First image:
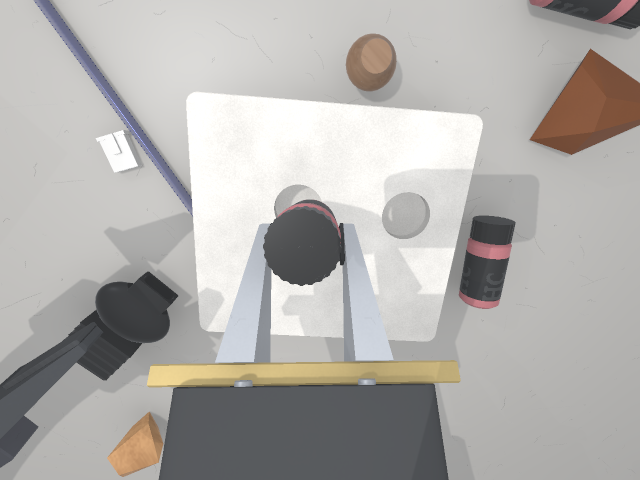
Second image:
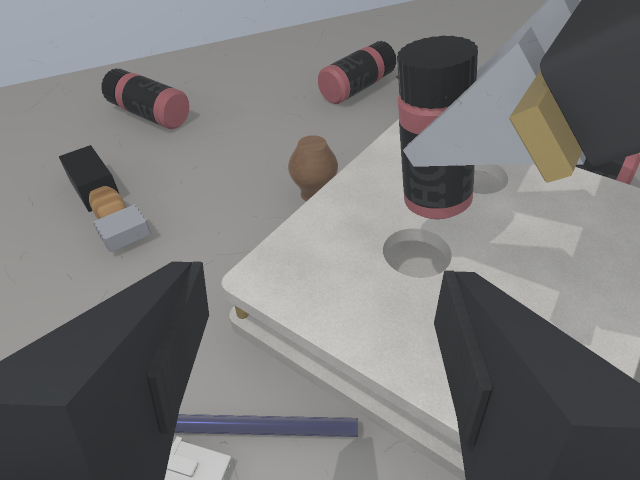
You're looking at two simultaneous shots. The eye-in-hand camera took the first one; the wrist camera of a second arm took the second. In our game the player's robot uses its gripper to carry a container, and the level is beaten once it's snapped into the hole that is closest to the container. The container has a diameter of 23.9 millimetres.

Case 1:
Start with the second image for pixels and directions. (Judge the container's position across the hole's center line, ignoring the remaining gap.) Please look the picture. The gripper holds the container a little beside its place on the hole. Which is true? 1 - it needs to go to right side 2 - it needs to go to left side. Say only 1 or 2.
2

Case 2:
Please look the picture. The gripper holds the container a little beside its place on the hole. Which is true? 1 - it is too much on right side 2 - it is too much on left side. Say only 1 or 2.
1

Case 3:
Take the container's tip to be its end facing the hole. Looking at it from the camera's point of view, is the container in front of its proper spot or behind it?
behind

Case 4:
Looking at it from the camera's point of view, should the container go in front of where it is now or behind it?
front

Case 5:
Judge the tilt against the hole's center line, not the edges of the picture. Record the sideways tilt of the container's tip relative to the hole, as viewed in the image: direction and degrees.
Right, 9°
